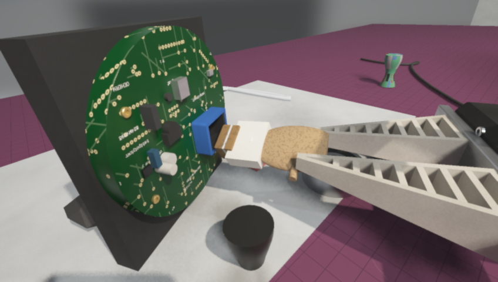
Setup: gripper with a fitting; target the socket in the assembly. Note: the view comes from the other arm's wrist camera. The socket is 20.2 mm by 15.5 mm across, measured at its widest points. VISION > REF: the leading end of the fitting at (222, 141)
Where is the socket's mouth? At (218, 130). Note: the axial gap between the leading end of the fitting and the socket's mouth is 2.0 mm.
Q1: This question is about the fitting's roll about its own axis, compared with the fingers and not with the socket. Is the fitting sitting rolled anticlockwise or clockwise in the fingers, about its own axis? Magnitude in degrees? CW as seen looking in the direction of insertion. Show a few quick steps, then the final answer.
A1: Across its tip, its midline runs from (218, 152) to (226, 130)
Square in the fingers, that would run from (216, 148) to (228, 135)
So it's rolled about 27° anticlockwise
Answer: Anticlockwise, 27 deg
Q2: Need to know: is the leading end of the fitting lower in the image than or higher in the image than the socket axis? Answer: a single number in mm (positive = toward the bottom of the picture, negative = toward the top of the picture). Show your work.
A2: Tip at (222, 141), socket at (218, 130)
Gap along the axis ≈ 2.0 mm
Pushed straight in, it lands at (219, 141)
Its miss has a component of 10.0 px toward the bottom of the picture
Scale that way ≈ 1.56 px/mm
Offset = 10.0 / 1.56 = 6.4 mm
Answer: +6.4
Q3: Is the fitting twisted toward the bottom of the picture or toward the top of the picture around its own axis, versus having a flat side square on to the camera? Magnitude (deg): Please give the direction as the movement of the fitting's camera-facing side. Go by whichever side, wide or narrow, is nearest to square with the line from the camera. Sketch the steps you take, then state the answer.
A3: Across its tip, its midline runs from (218, 152) to (226, 130)
Square to the camera, that would run from (221, 154) to (223, 128)
So it's rolled about 31° toward the top of the picture
Answer: Up, 31 deg
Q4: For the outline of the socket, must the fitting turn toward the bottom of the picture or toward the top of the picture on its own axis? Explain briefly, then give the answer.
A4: Across its tip, its midline runs from (218, 152) to (226, 130)
Matched to the socket, that would run from (216, 148) to (228, 135)
So it's rolled about 27° toward the bottom of the picture
Answer: Up
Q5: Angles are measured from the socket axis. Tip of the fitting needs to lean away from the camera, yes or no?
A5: No
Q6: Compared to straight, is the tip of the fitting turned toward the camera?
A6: No
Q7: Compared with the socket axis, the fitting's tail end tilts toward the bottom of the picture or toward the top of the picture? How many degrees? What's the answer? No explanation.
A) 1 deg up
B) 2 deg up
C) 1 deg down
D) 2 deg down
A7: B
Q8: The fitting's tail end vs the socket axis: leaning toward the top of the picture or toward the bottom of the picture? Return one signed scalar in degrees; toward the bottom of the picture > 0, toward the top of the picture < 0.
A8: -2
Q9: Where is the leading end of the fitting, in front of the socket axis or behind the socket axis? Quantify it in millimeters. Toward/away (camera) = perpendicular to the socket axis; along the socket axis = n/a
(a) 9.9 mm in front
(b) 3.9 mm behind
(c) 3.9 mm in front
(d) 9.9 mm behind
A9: b
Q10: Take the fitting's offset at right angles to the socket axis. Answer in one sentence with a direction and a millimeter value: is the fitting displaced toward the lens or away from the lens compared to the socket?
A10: It is displaced 3.9 mm away from the lens.
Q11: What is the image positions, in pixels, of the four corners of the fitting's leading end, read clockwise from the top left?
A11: (223, 125), (229, 136), (221, 157), (214, 147)
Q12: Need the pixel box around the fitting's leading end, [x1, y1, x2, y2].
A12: [214, 125, 229, 157]
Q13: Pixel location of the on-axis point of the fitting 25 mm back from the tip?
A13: (258, 144)
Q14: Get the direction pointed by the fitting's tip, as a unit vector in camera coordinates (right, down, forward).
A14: [-0.93, -0.07, 0.36]
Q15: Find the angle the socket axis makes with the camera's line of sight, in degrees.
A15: 64 deg
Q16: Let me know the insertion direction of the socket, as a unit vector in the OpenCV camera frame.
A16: [-0.95, -0.11, 0.29]
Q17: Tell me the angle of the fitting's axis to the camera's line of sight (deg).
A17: 61 deg
